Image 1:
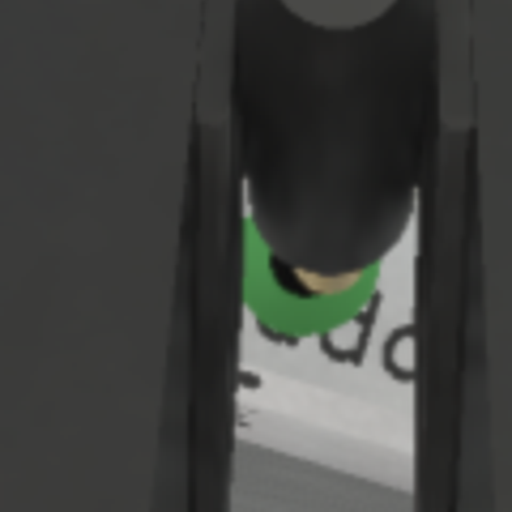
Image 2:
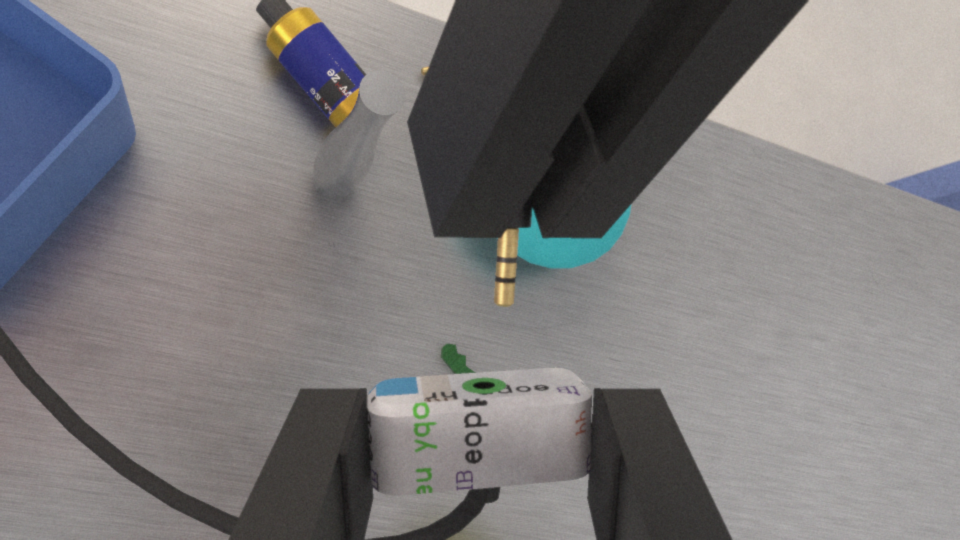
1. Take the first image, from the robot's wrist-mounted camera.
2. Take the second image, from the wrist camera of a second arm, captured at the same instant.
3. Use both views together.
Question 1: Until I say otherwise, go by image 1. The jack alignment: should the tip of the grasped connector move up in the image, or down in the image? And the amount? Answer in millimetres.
3.5 mm up
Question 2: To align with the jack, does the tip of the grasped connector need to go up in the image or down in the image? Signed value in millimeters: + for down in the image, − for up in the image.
-3.5
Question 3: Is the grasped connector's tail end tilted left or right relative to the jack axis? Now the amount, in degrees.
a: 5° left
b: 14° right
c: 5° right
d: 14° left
c
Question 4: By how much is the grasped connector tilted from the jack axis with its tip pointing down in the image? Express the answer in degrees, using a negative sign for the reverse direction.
0
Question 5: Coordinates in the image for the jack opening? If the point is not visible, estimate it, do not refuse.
(306, 259)
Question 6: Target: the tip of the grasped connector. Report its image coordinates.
(329, 259)
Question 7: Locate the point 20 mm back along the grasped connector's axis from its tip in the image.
(332, 156)
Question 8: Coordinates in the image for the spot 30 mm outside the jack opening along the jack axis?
(250, 109)
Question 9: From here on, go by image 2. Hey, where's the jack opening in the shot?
(483, 385)
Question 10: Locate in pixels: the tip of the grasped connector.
(503, 305)
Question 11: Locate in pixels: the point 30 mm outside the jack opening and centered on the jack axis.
(480, 221)
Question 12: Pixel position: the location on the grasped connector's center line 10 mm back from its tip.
(507, 248)
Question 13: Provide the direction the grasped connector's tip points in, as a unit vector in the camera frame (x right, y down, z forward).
[-0.06, 0.98, 0.16]
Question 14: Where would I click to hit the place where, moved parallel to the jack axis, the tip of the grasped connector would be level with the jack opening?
(504, 389)
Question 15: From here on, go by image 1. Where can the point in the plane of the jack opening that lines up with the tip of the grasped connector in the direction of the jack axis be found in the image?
(352, 325)
